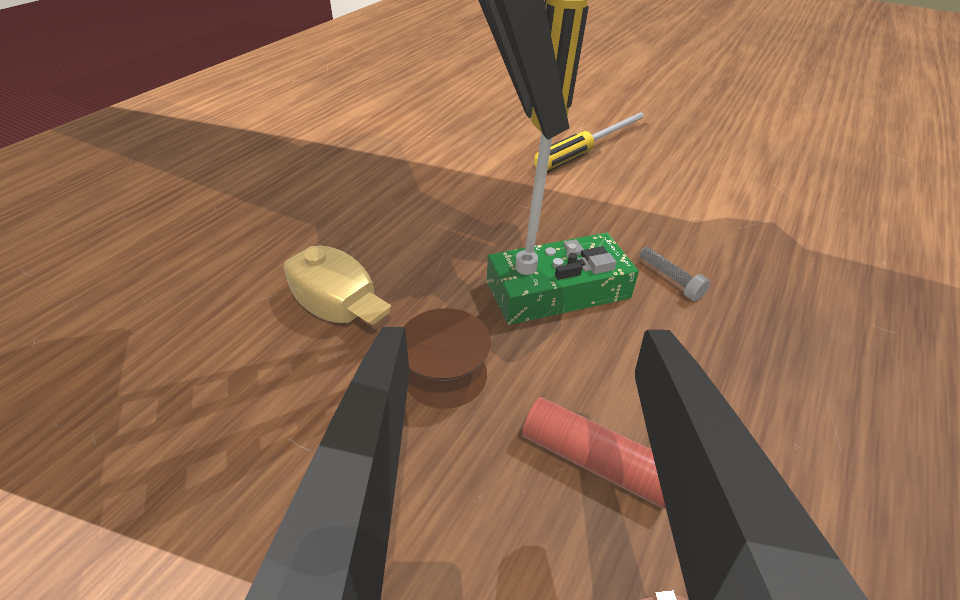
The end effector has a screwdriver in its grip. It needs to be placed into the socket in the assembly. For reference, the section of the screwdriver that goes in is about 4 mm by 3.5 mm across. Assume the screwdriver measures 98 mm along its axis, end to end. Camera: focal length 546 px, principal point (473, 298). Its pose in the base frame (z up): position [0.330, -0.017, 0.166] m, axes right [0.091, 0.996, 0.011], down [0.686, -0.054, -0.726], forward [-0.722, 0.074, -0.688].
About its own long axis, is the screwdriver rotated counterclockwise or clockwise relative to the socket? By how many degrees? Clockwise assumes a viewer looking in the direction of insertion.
Hard to tell from this view: somewhere between 54° clockwise and 15° clockwise. I'd look again from closer, or from another side.

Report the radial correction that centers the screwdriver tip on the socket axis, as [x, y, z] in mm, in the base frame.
[0.8, -0.9, 0.0]

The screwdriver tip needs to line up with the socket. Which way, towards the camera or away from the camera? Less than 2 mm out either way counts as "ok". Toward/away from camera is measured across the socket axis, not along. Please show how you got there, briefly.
Tip at (529, 250), socket at (527, 256)
Gap along the axis ≈ 2.6 mm
Pushed straight in, it lands at (529, 255)
Its miss has a component of 1.4 px away from the camera
Scale that way ≈ 1.51 px/mm
Offset = 1.4 / 1.51 = 0.9 mm
So: ok

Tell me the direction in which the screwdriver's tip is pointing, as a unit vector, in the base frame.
[0.01, -0.04, -1.00]

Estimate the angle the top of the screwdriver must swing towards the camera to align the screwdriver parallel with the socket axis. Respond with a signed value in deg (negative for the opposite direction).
1

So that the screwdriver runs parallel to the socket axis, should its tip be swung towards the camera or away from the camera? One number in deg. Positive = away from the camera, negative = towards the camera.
1

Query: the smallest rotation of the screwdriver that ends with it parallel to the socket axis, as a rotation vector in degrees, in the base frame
[2, 1, 0]

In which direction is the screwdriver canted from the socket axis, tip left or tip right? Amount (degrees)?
left, 2°

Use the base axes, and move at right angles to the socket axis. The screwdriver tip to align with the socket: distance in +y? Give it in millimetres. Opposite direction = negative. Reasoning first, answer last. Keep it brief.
Move right ≈ -0.7 mm, along [0.22, 0.97, 0.00]
Move away from the camera ≈ -1.0 mm, along [-0.97, 0.22, 0.00]
y: -0.7 × 0.97 + -1.0 × 0.22 = -0.9 mm
So: -0.9

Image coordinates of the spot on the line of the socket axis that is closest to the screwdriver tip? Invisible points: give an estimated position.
(527, 251)

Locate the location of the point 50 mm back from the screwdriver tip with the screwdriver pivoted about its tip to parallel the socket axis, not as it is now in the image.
(541, 138)

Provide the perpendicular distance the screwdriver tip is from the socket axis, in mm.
1.2 mm

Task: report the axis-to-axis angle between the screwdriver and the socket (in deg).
2°
